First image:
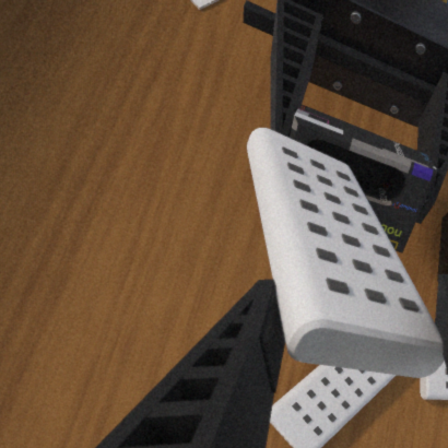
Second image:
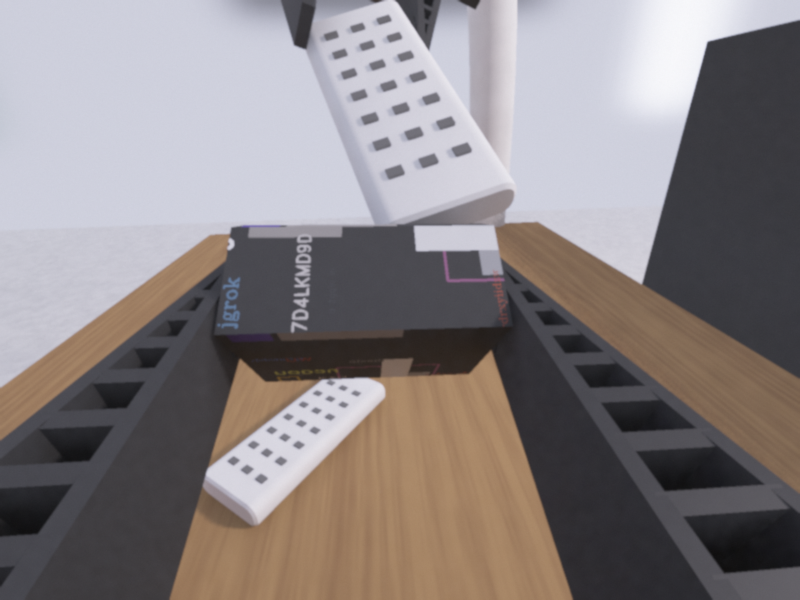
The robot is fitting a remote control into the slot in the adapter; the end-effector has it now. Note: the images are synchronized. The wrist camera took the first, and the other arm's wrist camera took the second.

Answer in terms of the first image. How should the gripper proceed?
Swing the remote control's back end 15.0° left and 6.2° to the near side, pivoting on its tip. Roll it 8.9° counterclockwise, as seen from its back end. Shift the remote control 21.1 mm right and 3.4 mm to the far side. Then guide it straight in.
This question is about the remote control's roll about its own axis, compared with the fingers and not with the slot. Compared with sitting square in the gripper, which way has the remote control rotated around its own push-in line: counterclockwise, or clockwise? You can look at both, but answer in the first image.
It has rotated clockwise, by 30.3 degrees.
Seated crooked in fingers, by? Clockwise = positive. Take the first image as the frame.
+30.3°
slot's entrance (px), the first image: (354, 174)
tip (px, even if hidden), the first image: (301, 161)
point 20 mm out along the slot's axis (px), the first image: (355, 190)
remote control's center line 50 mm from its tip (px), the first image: (329, 231)
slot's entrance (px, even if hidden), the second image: (375, 248)
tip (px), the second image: (450, 219)
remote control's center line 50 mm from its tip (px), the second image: (393, 109)
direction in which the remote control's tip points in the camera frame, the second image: [0.33, 0.84, -0.44]
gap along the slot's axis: 8.9 mm
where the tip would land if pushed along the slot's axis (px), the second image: (454, 246)
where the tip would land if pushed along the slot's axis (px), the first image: (303, 155)
